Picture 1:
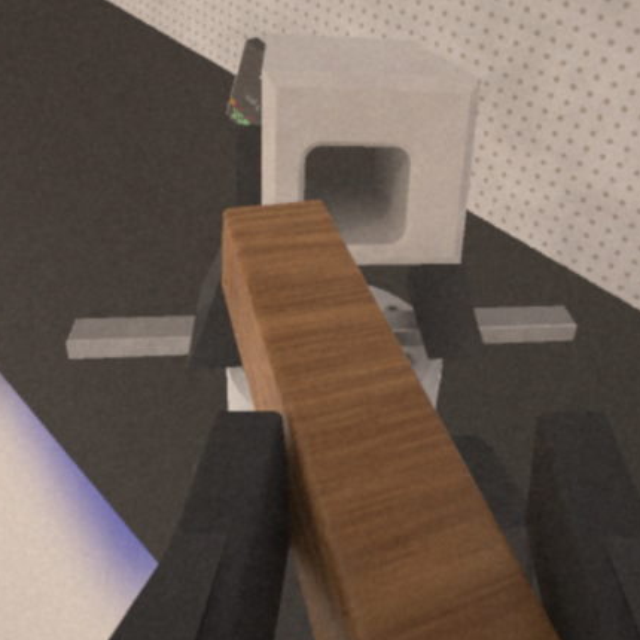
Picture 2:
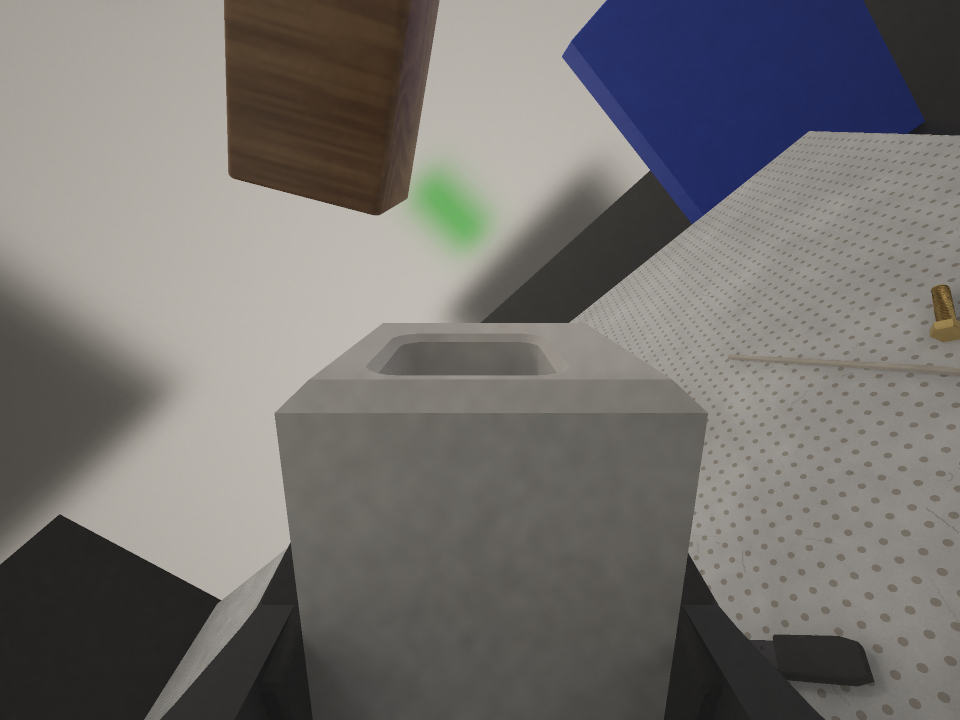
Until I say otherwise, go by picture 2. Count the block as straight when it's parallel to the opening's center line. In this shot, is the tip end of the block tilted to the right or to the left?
It's tilted to the left.
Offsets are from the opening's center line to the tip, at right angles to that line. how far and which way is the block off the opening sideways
14.9 mm left
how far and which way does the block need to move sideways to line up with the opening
14.9 mm right
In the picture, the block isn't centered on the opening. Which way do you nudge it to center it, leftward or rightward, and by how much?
Rightward, 14.9 mm
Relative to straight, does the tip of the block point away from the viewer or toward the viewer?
away
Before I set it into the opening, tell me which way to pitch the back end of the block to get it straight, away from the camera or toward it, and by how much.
Away from the camera by 15.7°
